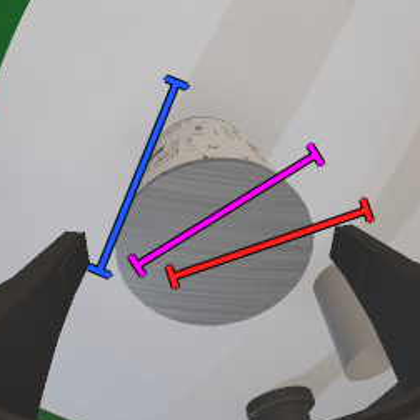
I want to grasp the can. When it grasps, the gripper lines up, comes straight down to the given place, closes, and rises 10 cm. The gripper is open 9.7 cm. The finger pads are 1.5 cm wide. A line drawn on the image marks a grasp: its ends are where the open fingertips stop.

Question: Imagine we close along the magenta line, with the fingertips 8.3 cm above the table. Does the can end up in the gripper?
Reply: Yes
